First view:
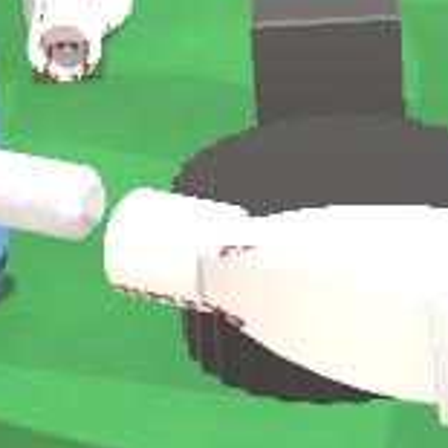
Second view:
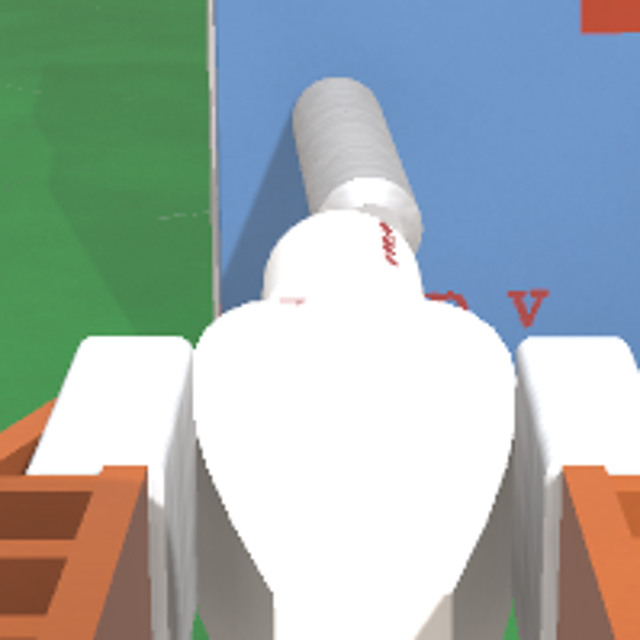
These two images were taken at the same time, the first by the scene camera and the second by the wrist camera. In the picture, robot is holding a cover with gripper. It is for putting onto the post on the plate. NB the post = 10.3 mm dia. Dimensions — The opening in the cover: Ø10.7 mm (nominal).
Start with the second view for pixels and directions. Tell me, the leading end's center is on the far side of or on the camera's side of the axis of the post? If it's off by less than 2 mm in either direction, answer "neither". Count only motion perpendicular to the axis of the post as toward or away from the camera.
neither
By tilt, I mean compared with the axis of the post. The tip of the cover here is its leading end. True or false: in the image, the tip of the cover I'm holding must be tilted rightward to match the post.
False
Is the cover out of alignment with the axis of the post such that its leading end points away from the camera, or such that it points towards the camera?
Away
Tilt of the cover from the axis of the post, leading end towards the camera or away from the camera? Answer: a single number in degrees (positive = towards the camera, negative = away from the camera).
-2
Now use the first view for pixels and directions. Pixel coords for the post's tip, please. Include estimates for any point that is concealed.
(93, 205)
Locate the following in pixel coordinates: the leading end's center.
(134, 240)
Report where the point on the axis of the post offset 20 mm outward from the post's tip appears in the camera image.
(218, 230)
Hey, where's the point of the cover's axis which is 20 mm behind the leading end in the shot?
(258, 267)
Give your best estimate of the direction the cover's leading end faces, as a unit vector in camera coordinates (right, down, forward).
[-0.83, -0.17, 0.54]
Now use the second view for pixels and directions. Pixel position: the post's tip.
(370, 236)
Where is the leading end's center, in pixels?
(342, 287)
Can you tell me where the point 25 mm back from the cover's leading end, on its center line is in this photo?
(347, 374)
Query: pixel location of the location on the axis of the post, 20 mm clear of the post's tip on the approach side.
(389, 301)
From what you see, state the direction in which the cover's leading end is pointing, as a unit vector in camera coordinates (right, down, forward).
[-0.07, -0.33, 0.94]
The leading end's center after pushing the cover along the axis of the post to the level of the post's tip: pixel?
(335, 259)
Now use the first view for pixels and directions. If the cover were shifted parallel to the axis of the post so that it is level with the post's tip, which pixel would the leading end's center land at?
(81, 230)
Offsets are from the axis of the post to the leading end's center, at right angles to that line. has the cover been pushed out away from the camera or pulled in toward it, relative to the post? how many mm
pulled in toward the camera, 1.7 mm
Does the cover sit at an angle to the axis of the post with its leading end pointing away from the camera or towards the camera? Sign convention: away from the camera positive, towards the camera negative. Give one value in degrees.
3
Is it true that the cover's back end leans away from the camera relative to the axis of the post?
No
